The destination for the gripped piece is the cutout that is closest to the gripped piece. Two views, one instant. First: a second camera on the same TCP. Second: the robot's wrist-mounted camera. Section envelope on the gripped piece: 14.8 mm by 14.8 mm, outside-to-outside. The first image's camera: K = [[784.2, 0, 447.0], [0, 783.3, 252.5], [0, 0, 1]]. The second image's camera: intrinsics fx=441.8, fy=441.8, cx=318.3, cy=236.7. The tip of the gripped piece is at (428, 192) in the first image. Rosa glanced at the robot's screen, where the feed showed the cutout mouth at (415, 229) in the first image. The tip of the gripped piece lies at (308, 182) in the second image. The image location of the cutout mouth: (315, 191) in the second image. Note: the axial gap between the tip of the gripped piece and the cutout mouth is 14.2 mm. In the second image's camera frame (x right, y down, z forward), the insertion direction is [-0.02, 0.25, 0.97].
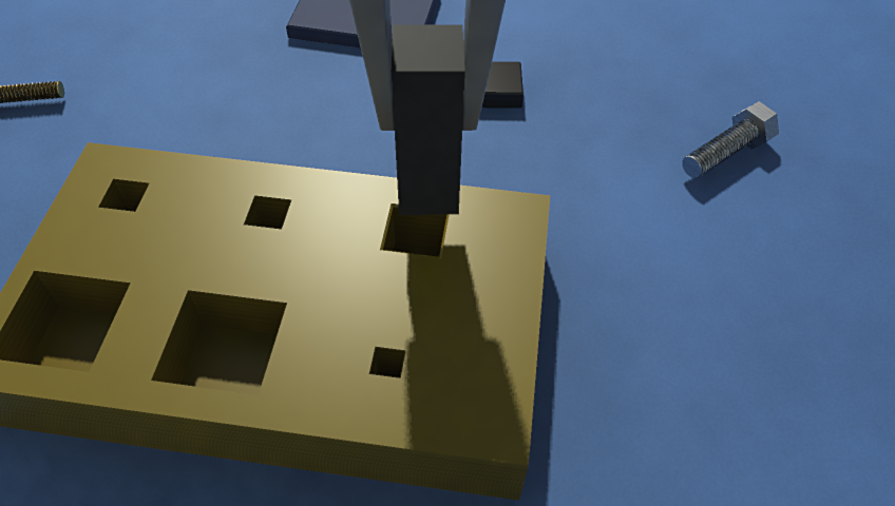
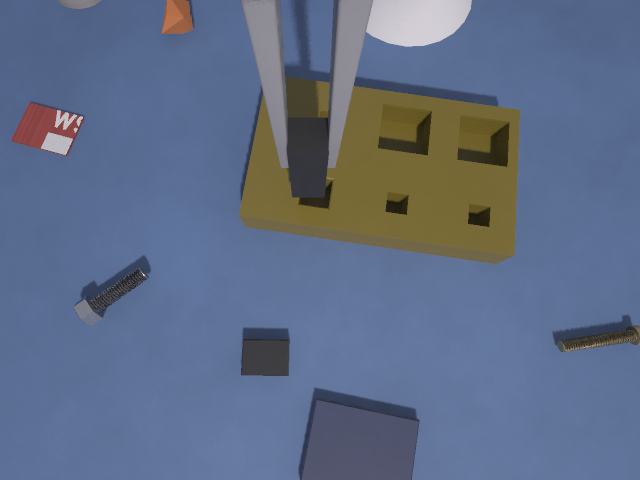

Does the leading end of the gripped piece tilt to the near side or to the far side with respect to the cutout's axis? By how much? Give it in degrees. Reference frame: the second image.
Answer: 0°
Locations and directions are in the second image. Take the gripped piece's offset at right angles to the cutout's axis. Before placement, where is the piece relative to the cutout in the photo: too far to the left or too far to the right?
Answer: It's too far to the left.
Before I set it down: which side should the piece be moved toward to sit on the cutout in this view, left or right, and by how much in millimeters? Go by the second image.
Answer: Right, 3.6 millimeters
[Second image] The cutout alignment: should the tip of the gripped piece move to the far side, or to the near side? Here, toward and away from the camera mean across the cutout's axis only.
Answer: far side
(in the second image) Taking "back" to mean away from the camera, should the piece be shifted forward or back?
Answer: back
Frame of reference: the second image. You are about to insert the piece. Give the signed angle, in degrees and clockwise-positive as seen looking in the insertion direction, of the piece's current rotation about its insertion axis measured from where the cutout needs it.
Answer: -9°
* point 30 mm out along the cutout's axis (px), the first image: (413, 150)
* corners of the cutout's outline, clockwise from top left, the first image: (392, 205), (447, 211), (439, 255), (382, 248)
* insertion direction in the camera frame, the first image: [-0.02, 0.60, 0.80]
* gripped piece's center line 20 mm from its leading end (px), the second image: (308, 164)
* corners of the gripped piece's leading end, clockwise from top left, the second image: (292, 167), (324, 167), (324, 197), (292, 197)
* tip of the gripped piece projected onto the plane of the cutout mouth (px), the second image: (308, 192)
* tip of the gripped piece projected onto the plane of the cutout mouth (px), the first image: (429, 227)
